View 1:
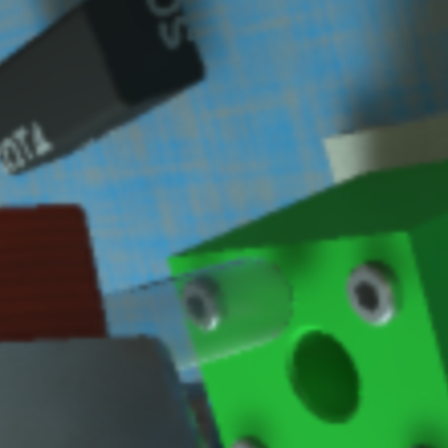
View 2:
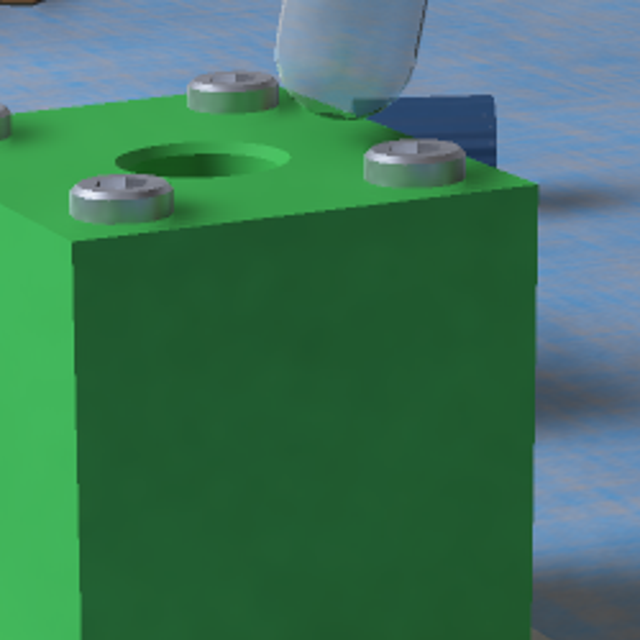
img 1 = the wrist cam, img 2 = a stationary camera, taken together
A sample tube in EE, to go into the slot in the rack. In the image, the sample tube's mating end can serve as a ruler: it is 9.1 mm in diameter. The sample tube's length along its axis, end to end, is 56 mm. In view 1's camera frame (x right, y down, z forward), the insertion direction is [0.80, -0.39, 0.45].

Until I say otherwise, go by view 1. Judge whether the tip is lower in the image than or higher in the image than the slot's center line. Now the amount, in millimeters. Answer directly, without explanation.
9.8 mm higher
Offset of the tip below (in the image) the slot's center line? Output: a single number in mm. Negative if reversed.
-9.8
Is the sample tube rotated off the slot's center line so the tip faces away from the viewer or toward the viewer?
Away
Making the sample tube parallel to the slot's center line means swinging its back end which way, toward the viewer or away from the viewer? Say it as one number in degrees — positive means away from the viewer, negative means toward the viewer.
9
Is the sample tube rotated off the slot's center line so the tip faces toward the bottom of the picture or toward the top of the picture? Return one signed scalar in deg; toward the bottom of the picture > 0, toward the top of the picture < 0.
6
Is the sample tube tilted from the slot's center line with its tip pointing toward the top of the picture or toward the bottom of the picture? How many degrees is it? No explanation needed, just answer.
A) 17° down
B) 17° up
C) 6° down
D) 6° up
C
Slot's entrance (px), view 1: (322, 375)
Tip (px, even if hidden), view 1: (278, 293)
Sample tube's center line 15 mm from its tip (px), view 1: (177, 322)
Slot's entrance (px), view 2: (202, 159)
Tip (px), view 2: (333, 116)
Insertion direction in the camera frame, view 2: [0.06, 0.95, 0.32]
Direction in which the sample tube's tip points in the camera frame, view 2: [-0.12, 0.91, 0.39]
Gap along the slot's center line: 1.5 mm
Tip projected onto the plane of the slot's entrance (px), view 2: (333, 139)
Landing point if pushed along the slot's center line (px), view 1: (289, 288)
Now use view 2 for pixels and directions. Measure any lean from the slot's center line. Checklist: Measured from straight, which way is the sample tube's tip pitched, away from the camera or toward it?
The tip is pitched 3° away from the camera.
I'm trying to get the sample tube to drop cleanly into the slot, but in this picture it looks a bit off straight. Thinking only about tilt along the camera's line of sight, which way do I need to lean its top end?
Away from the camera
